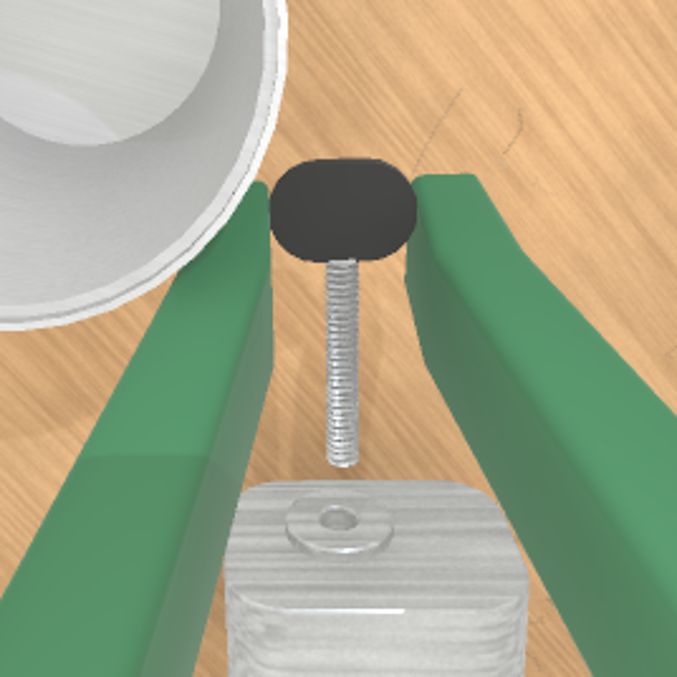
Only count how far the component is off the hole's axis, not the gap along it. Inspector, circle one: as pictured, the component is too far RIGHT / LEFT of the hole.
Right

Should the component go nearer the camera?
No

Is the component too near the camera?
Yes

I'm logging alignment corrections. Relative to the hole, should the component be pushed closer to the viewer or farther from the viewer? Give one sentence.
It should be pushed farther from the viewer.
